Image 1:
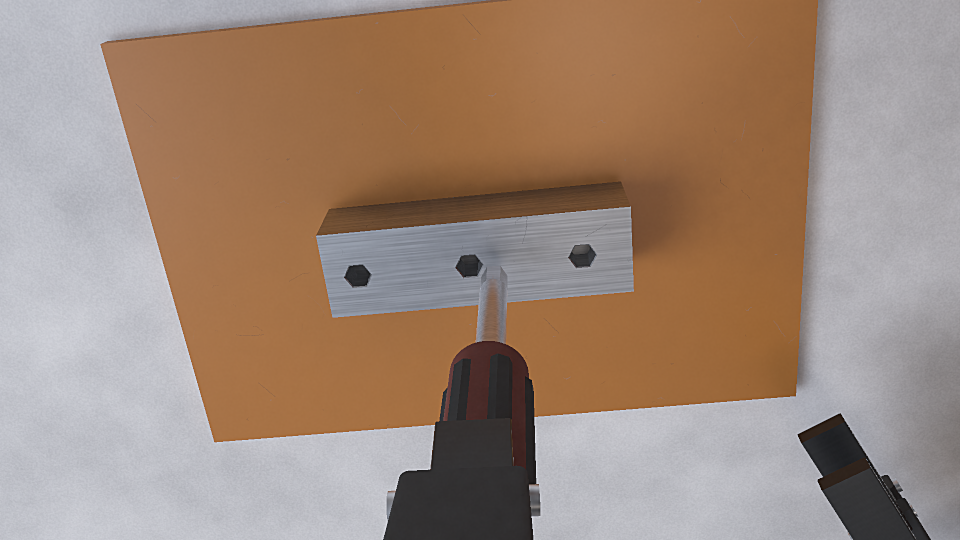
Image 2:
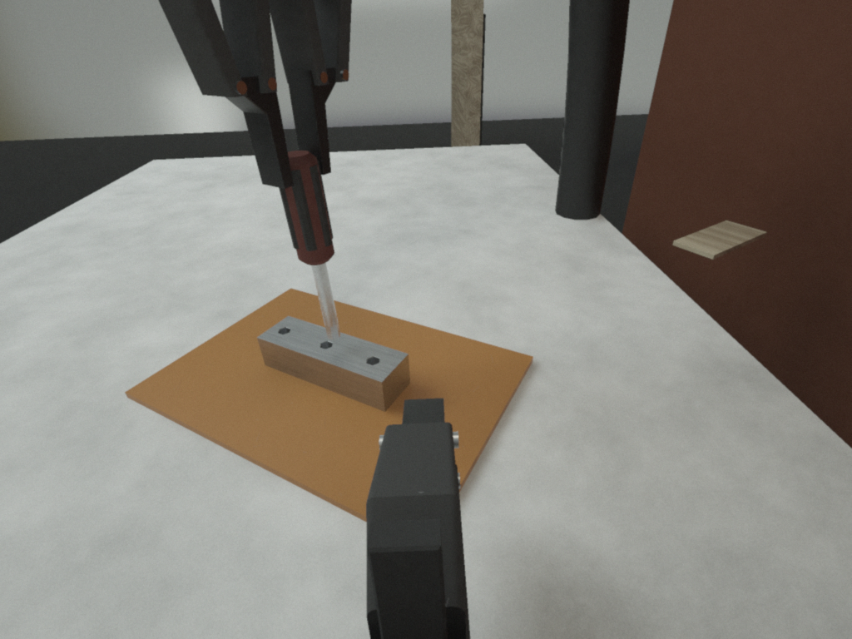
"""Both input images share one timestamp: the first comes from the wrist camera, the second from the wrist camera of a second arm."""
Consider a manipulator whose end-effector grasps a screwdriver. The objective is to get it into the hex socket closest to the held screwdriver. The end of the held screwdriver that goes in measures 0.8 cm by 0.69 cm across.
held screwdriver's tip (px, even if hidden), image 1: [494, 275]
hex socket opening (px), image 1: [469, 266]
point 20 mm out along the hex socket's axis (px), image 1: [467, 295]
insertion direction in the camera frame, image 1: [0.01, -0.42, 0.91]
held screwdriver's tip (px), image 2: [334, 336]
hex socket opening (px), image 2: [326, 344]
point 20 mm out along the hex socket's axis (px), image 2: [321, 317]
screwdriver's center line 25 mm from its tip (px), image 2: [326, 301]
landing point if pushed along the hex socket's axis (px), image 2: [336, 348]
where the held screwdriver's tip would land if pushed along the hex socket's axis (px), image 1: [494, 264]
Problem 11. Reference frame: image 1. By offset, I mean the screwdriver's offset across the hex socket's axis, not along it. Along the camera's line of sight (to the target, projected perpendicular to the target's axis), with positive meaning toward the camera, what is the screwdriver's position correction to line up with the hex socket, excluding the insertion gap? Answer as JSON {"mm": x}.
{"mm": -1.1}
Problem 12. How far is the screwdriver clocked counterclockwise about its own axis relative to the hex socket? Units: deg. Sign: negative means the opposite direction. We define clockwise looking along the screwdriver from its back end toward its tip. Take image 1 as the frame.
-3
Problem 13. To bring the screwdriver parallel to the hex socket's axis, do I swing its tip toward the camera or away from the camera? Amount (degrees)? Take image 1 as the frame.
1° away
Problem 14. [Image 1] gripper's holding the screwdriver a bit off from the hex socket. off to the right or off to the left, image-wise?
to the right
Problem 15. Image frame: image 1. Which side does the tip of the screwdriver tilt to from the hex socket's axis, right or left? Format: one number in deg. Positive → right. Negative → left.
+1
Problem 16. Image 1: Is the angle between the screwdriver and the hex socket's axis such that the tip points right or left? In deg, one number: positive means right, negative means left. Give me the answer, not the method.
+1
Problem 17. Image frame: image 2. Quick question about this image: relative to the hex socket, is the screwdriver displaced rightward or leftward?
It's displaced rightward.
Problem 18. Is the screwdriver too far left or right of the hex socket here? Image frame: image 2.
right
